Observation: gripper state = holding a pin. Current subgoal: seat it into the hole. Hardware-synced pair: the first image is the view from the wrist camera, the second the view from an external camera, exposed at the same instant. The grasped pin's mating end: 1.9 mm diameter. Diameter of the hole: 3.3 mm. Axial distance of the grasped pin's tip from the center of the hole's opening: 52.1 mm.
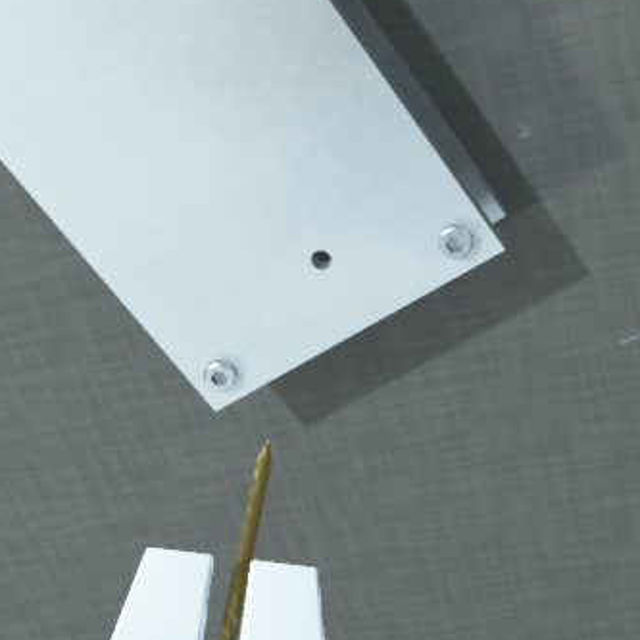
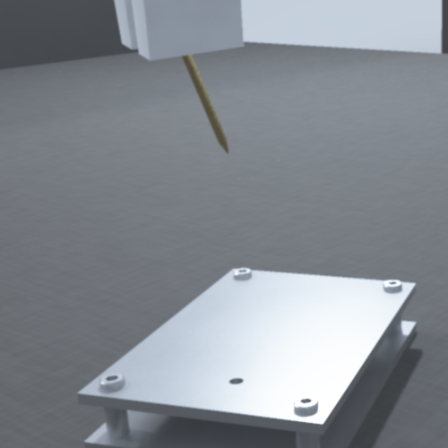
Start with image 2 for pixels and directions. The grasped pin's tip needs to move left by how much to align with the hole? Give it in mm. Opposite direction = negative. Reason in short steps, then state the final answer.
Leading end at (228, 153), hole at (236, 381)
Gap along the axis ≈ 52.1 mm
Pushed straight in, it lands at (243, 379)
Its miss has a component of 7.7 px right
Scale that way ≈ 4.48 px/mm
Offset = 7.7 / 4.48 = 1.7 mm
=> 1.7
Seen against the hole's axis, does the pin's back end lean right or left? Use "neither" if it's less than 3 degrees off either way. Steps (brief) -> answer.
Leading end at (228, 153)
20 mm back along its center line: (190, 65)
If it were straight, that would be at (221, 56)
The difference has a component of 31.2 px left
At about 5.08 px/mm, that's 31.2 / 5.08 = 6.1 mm
Its back end leans asin(6.1 / 20) = 18° that way, so its leading end points right
=> Left
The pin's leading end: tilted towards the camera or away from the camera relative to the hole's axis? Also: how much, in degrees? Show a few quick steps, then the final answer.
If it were straight, the pin would be seen about 78° from end-on
It's seen about 70° from end-on
Its back end leans 78 - 70 = 8° towards the camera, so its leading end points away from the camera
=> 8 degrees away
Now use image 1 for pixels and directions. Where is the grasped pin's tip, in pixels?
(268, 442)
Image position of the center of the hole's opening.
(321, 260)
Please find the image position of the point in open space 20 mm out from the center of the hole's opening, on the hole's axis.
(303, 323)
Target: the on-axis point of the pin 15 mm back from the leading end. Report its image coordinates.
(246, 548)
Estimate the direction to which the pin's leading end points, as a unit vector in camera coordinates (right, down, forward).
[0.12, -0.75, 0.65]
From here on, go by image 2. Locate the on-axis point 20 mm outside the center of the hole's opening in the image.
(230, 298)
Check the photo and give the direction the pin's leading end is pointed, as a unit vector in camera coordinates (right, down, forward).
[0.29, 0.83, 0.48]
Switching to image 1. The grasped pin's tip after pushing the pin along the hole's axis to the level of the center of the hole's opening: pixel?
(323, 250)
